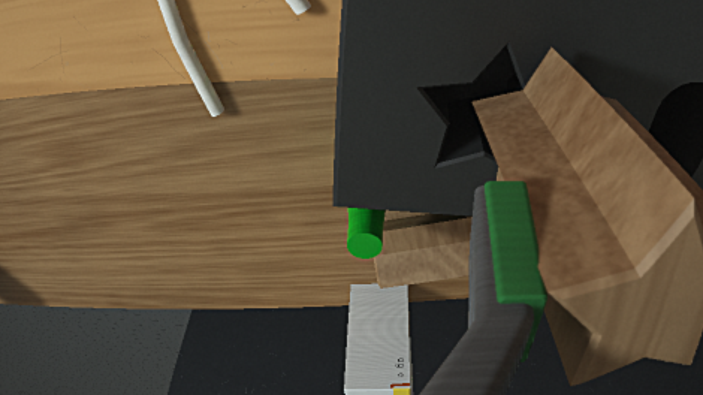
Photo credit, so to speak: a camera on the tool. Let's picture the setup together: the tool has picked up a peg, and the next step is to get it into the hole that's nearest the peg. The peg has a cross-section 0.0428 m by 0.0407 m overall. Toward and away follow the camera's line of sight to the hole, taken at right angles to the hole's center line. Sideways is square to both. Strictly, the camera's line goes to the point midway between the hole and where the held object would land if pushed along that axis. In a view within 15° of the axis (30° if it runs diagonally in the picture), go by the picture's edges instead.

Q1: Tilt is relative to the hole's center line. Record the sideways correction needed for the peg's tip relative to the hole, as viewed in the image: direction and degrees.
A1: Right, 4°
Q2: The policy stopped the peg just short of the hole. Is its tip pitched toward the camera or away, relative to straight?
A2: Its tip is pitched away from the camera.
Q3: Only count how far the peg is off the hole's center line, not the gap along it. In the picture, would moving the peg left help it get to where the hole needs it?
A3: Yes
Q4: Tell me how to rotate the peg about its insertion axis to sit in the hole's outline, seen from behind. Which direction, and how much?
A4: Clockwise, 7 degrees
